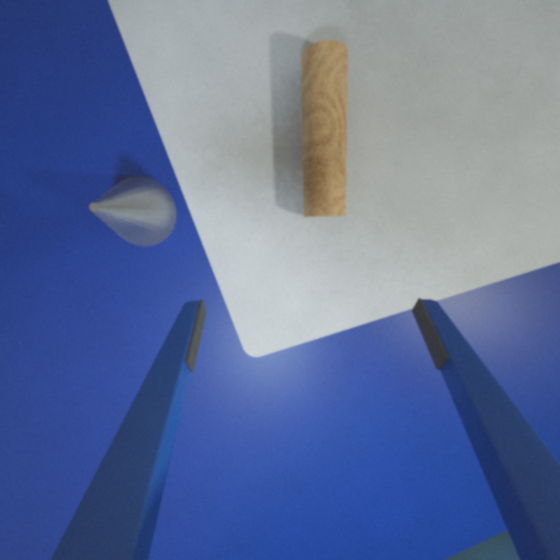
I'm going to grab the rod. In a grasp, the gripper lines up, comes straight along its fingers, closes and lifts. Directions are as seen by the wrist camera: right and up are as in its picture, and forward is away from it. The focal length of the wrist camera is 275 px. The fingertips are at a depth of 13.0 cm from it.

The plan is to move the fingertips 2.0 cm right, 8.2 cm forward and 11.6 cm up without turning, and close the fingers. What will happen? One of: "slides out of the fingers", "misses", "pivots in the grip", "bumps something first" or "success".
slides out of the fingers

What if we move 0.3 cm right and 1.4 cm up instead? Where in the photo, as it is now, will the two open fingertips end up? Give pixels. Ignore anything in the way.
(210, 276) and (420, 274)

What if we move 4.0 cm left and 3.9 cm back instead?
(50, 316) and (349, 314)

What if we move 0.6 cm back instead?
(201, 306) and (421, 305)

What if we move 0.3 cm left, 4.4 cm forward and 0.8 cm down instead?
(218, 310) and (375, 309)

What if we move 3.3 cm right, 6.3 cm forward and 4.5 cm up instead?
(276, 233) and (418, 232)

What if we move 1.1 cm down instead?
(205, 328) and (414, 326)

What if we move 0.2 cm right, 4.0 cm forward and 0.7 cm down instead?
(226, 310) and (386, 309)

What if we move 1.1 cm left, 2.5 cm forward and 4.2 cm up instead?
(197, 226) and (372, 225)
